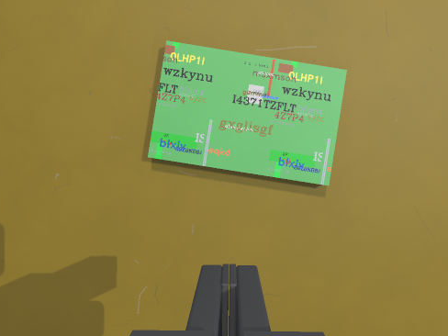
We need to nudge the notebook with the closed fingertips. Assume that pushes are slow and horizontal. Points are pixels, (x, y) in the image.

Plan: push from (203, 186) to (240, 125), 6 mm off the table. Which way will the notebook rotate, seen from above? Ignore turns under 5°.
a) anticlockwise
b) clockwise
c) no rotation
c
